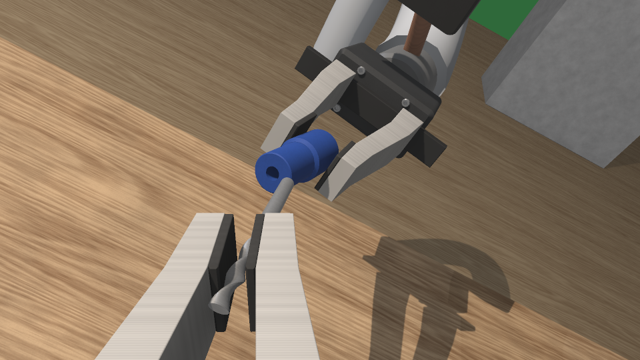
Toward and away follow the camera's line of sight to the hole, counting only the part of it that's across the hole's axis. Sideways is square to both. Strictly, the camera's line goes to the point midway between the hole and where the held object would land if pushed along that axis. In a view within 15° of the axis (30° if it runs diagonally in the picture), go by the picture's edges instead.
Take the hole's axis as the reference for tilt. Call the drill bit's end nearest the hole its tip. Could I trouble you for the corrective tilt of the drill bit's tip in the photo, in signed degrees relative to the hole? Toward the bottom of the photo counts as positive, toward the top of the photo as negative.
+12°

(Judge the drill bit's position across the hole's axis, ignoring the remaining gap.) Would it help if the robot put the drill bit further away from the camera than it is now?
Yes

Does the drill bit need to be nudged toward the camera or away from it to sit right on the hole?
Away from it

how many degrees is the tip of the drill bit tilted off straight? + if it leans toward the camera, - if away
-13°

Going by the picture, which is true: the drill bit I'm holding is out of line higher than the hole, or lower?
lower
